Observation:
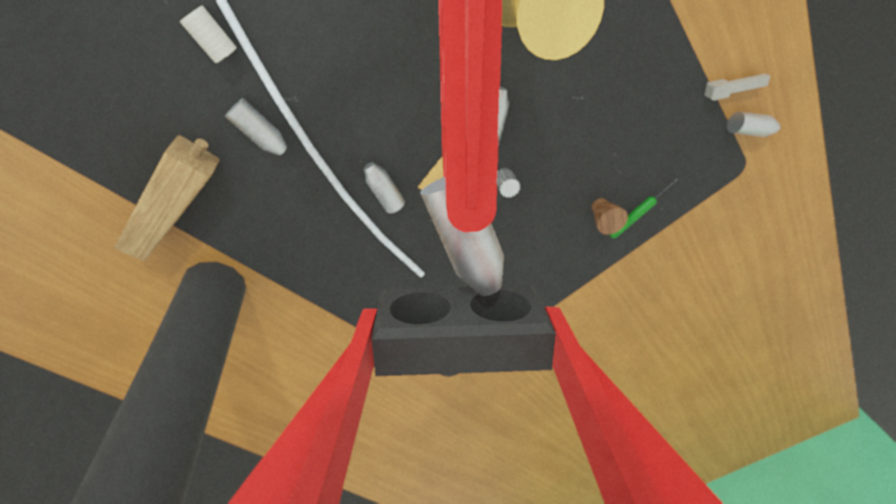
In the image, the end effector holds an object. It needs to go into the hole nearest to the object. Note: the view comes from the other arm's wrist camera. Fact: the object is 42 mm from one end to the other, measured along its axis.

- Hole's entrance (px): (500, 304)
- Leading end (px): (490, 288)
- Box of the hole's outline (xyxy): [470, 290, 531, 321]
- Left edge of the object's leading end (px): (478, 292)
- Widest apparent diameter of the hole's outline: 61 px
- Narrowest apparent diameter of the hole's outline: 31 px
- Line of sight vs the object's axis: 63 degrees
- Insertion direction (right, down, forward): [0.01, 0.91, 0.41]
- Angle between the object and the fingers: 21 degrees
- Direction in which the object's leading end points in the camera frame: [0.38, 0.86, 0.35]
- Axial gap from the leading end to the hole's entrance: 4 mm
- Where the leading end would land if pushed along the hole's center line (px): (489, 299)
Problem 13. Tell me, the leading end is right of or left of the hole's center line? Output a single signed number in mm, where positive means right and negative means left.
-4
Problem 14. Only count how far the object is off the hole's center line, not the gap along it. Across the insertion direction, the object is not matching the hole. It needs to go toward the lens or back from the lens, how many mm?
Toward the lens, 4 mm.
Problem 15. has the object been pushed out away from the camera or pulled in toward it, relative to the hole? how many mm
pushed out away from the camera, 4 mm
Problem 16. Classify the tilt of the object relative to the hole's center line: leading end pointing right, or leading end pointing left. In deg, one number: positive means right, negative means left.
22
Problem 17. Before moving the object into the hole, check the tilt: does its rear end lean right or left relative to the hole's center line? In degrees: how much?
Left, 22 degrees
